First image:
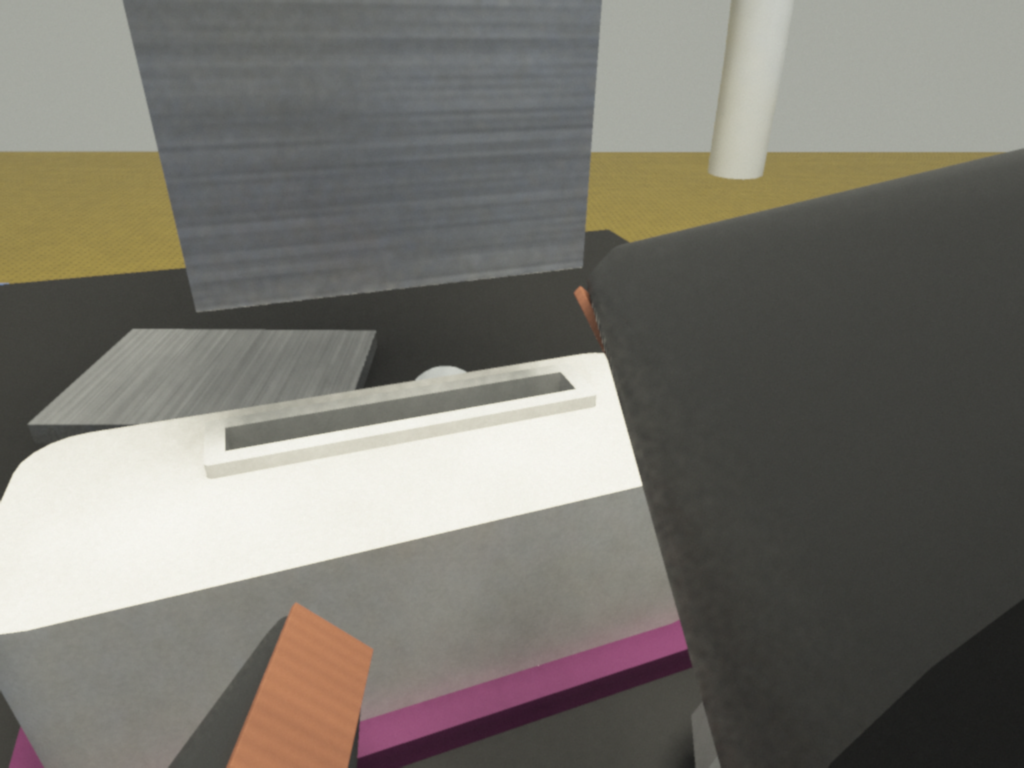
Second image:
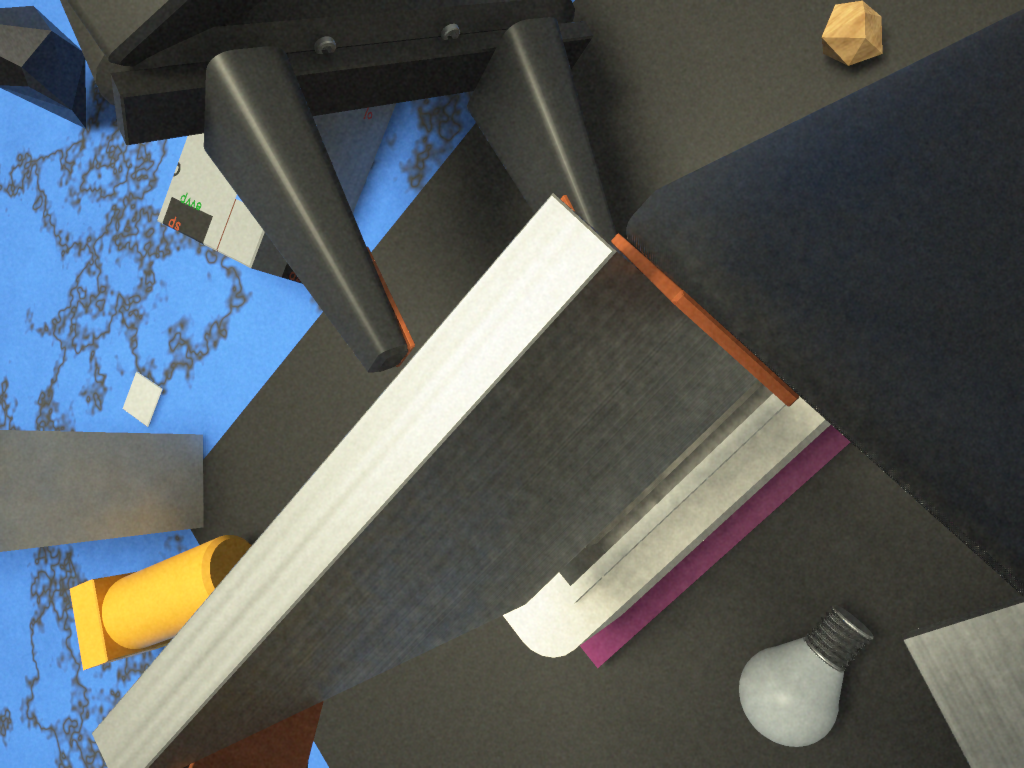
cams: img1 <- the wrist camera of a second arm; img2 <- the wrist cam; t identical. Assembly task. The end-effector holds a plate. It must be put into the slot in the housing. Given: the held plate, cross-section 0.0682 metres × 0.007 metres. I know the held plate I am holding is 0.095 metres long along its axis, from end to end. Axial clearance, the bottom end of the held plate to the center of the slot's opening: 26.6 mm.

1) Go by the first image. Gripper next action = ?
It's lined up and straight, so guide it straight in.
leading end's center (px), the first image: (402, 281)
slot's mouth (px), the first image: (410, 407)
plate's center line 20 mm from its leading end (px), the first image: (394, 166)
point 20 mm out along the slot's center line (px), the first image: (404, 315)
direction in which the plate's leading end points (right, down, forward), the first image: [-0.02, 0.87, 0.50]
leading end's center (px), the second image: (625, 484)
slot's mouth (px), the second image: (657, 479)
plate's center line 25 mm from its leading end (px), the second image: (584, 490)
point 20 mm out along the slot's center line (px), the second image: (634, 482)
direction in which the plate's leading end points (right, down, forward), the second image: [0.44, 0.08, 0.90]
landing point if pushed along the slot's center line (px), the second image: (657, 479)
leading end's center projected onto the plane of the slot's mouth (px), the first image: (411, 407)
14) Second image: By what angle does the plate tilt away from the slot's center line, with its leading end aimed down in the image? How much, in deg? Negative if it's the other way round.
0.1
